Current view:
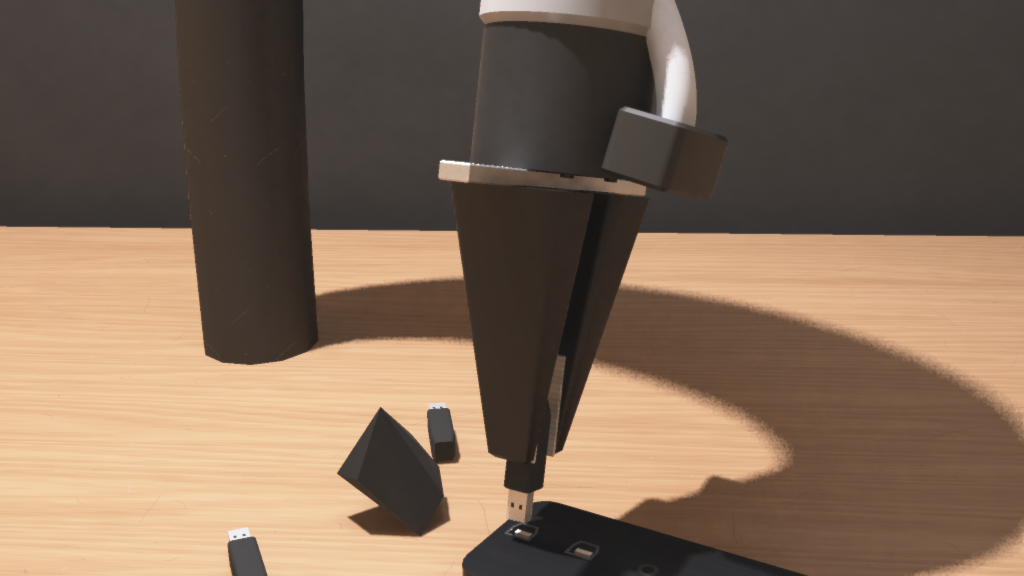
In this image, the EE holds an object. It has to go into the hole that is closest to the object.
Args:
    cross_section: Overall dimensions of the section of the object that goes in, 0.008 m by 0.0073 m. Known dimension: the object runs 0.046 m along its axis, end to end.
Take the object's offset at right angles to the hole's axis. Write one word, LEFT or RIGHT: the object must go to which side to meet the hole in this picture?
RIGHT
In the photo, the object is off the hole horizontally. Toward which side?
The left side
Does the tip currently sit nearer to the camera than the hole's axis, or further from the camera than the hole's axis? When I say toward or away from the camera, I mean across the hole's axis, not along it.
nearer
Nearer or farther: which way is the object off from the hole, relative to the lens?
Nearer
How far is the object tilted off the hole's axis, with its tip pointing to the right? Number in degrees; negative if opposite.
-7
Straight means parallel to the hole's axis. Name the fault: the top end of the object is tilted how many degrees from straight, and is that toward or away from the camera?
13 degrees away from the camera
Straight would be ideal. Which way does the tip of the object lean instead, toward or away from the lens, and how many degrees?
Toward the lens, 13°
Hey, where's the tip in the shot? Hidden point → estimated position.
[519, 518]
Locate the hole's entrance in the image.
[523, 531]
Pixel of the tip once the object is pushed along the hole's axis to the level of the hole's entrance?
[520, 533]
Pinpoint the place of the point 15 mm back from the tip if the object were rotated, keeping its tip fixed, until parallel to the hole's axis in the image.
[519, 483]
